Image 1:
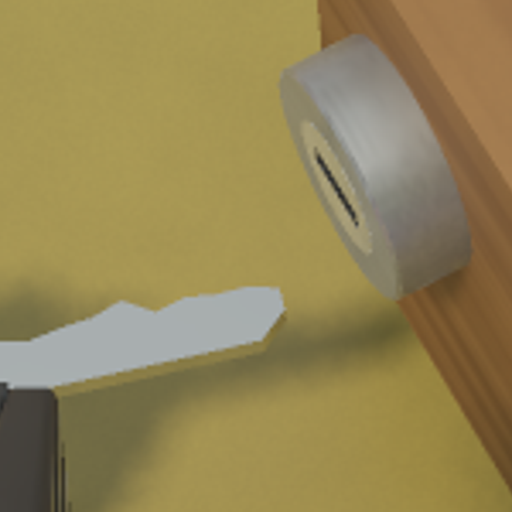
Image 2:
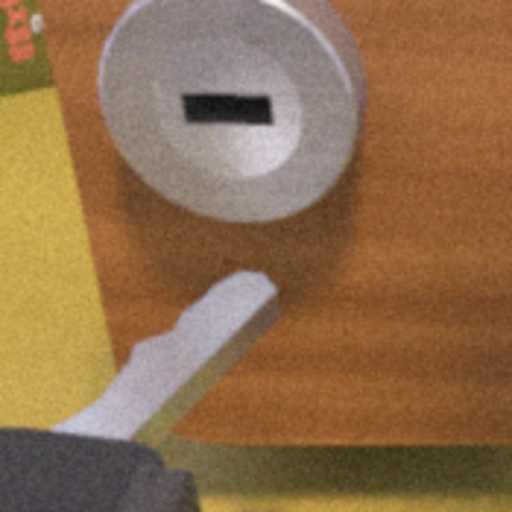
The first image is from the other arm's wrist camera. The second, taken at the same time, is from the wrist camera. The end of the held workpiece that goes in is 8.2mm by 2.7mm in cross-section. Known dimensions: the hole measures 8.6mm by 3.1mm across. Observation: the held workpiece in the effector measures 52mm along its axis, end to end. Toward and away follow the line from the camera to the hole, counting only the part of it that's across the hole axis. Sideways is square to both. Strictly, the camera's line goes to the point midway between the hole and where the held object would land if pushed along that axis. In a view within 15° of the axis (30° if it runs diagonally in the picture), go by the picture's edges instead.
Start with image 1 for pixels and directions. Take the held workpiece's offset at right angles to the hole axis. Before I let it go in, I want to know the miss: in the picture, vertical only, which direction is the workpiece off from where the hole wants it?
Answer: Down
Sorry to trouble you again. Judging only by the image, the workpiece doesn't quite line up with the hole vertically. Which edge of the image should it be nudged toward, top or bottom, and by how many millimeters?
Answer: Top, 7.9 mm
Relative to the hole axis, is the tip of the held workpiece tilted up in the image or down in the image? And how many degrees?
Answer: Down, 14°
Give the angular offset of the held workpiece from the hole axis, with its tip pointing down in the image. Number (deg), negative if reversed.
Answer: 14
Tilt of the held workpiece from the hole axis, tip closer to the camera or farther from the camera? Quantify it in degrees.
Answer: Closer, 6°
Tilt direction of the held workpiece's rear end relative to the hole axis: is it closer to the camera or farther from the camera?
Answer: Farther
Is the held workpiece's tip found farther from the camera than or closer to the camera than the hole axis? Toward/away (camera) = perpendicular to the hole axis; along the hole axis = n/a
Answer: Farther
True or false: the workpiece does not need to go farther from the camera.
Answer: True
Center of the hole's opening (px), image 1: (336, 187)
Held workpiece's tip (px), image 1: (282, 304)
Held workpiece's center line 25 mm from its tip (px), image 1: (42, 357)
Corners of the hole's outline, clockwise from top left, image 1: (315, 145), (357, 215), (358, 230), (316, 160)
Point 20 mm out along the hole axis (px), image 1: (151, 280)
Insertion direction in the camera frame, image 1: [0.88, -0.46, 0.14]
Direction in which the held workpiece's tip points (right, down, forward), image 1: [0.97, -0.22, 0.07]
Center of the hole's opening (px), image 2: (228, 109)
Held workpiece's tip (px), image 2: (254, 285)
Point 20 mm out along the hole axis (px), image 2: (183, 195)
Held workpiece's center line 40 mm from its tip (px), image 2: (28, 504)
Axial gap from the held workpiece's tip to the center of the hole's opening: 8.1 mm
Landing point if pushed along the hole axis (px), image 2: (268, 248)
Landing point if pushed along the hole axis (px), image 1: (352, 269)
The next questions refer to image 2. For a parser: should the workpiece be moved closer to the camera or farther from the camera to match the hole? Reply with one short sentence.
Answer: It should be moved closer to the camera.
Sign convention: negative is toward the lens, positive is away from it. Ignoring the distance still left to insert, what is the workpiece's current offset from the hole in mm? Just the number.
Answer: 12.1
